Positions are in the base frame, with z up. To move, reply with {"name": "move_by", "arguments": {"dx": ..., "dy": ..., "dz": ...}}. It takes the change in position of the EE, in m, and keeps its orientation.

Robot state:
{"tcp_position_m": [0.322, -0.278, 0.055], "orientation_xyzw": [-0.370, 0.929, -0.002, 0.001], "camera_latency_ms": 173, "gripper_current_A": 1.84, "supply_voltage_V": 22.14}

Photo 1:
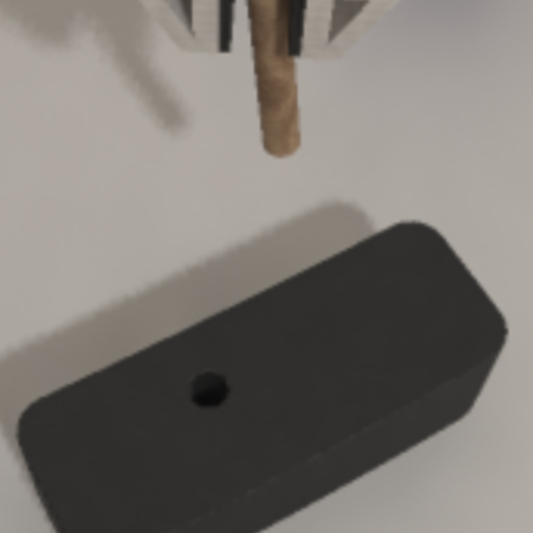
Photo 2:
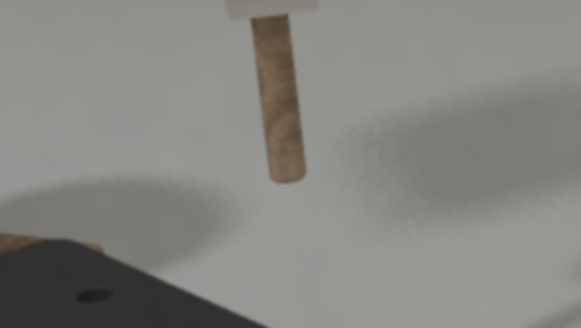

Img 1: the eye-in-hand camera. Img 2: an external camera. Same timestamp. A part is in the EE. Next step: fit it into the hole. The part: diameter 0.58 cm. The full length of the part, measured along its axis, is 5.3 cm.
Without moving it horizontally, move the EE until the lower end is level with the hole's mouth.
{"name": "move_by", "arguments": {"dx": 0.000, "dy": 0.000, "dz": -0.018}}
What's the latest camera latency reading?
173 ms
